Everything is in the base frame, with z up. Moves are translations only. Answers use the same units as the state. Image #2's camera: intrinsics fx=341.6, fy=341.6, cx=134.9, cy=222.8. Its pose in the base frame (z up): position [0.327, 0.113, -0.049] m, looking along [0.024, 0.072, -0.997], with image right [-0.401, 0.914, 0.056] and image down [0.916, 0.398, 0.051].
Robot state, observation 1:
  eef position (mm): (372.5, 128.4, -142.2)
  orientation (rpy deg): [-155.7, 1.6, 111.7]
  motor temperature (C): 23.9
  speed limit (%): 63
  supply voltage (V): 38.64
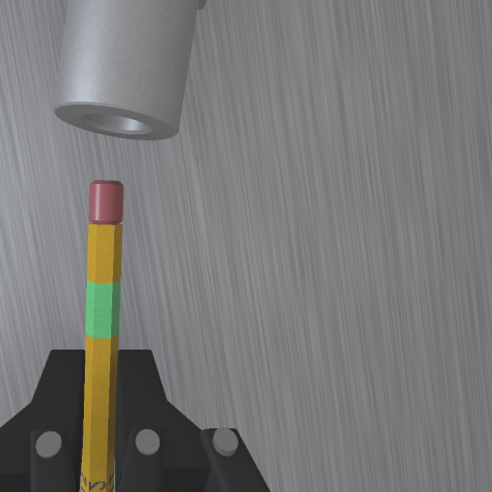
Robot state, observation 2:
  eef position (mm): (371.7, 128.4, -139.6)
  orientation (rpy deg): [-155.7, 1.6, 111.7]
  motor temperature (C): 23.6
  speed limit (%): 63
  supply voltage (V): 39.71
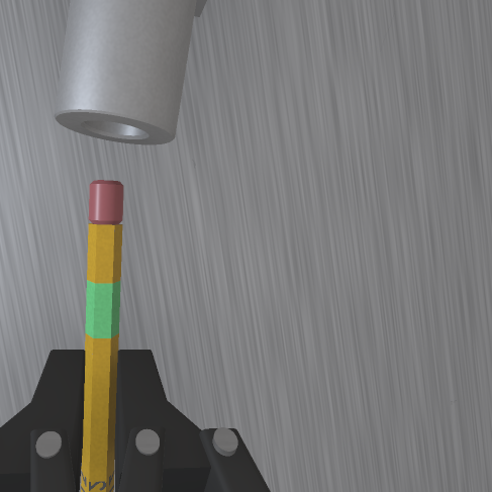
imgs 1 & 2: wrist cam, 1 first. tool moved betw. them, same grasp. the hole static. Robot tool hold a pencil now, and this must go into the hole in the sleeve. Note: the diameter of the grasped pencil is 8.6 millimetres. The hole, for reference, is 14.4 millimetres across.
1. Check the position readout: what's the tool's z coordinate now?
-139.6 mm

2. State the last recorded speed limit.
63%

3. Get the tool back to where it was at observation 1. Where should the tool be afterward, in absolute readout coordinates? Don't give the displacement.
(372.5, 128.4, -142.2)
